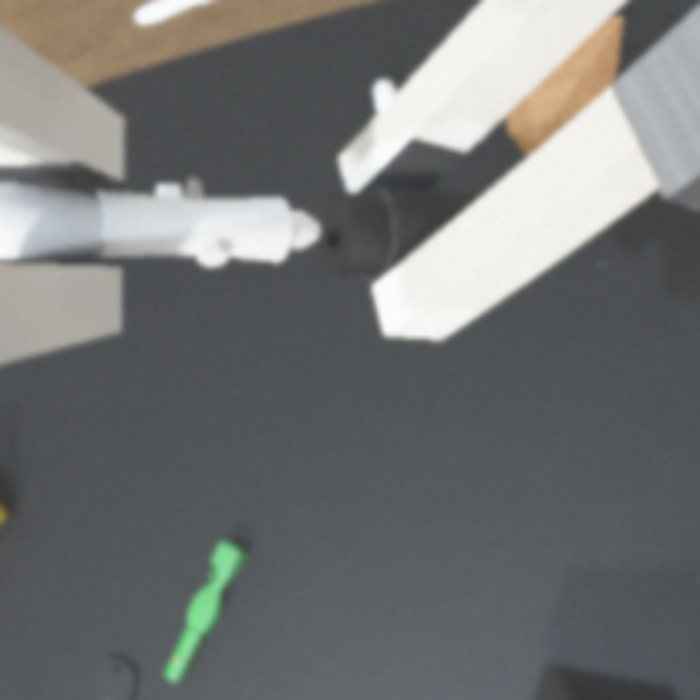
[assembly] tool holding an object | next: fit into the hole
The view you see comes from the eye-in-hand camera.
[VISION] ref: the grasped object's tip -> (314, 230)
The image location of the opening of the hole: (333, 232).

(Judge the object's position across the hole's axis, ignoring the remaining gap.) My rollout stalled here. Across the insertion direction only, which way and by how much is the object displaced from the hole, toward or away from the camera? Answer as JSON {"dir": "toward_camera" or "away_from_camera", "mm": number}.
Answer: {"dir": "toward_camera", "mm": 8.7}
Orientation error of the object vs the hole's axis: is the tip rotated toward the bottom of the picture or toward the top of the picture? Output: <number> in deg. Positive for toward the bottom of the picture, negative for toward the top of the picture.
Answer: 0.2
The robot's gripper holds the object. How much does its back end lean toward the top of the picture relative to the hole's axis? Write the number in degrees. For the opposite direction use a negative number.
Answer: 0.2
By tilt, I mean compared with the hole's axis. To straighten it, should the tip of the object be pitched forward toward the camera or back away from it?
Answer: The tip should be pitched forward toward the camera.
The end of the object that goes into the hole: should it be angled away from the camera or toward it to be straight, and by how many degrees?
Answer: Toward the camera, 2.9°
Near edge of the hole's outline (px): (341, 232)
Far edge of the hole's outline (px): (325, 232)
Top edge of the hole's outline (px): (333, 215)
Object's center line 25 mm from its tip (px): (196, 226)
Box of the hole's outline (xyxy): [325, 215, 341, 249]
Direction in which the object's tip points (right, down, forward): [0.95, 0.01, 0.32]
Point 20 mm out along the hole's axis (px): (246, 230)
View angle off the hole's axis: 63.2°
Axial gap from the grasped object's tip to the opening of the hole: 8.5 mm
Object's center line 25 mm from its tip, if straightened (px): (194, 227)
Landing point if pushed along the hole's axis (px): (352, 231)
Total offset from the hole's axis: 8.7 mm
